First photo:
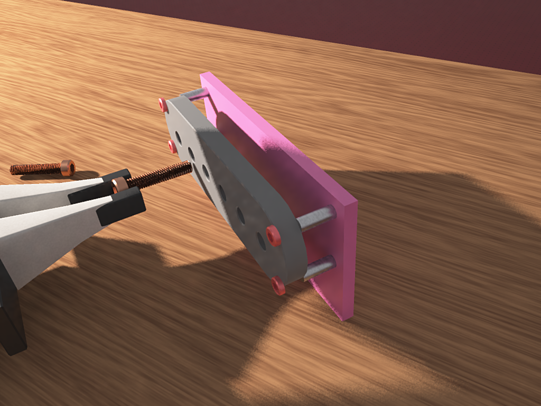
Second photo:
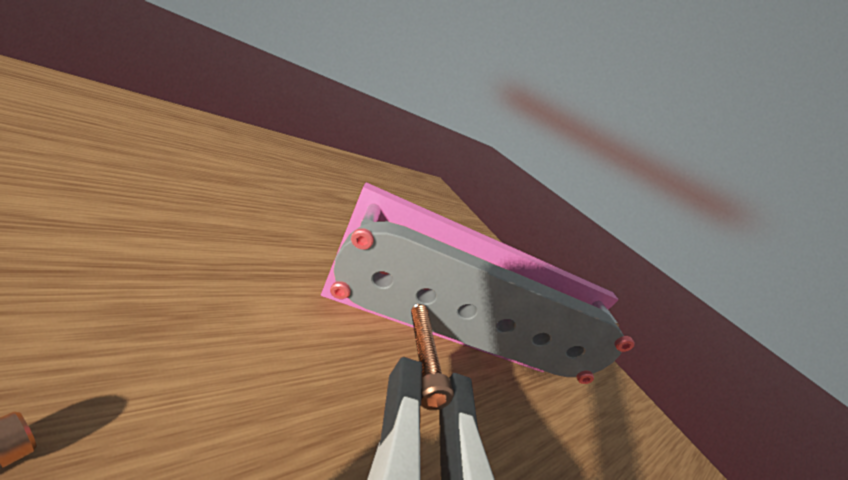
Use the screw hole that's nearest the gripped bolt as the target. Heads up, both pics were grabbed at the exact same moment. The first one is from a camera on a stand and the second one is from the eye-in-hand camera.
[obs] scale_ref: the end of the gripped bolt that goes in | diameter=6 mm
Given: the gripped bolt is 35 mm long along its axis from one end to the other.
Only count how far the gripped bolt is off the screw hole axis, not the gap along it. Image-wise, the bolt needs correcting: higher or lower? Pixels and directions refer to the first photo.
Higher
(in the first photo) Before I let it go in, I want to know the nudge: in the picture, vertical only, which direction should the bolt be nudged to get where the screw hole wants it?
Up
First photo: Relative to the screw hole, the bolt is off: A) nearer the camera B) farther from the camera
B
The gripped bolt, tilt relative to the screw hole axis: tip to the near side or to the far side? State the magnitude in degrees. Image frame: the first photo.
10° to the far side
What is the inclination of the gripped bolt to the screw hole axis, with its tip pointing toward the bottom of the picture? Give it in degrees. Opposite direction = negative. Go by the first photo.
1
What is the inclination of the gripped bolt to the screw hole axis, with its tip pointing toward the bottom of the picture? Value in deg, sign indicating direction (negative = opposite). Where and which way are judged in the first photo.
1
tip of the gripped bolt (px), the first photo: (189, 166)
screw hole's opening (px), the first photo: (191, 155)
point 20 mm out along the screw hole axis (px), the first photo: (148, 169)
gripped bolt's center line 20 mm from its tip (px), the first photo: (148, 179)
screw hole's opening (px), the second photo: (426, 296)
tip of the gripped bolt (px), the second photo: (418, 310)
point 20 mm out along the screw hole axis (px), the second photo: (425, 341)
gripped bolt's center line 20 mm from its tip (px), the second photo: (427, 354)
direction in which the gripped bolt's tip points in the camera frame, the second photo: [-0.16, -0.46, 0.87]
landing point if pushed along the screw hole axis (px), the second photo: (419, 306)
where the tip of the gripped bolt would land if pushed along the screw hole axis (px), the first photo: (193, 165)
